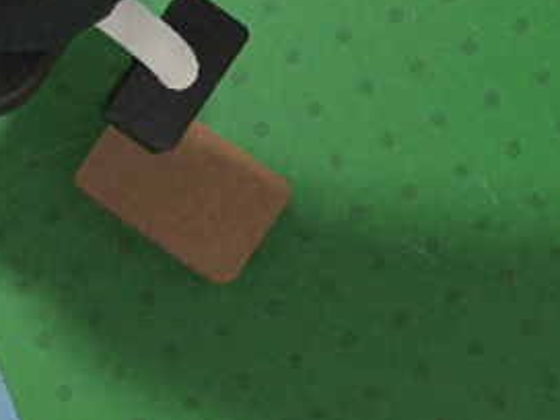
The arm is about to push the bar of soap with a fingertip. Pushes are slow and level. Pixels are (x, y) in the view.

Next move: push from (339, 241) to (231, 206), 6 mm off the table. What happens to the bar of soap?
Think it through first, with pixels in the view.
In the view, it goes mostly left.
The center of mass is at (180, 186).
The push's line passes through the center of mass.
Pushing left, through the center of mass, slides it with almost no turn.
Answer: It slides along with almost no turn.
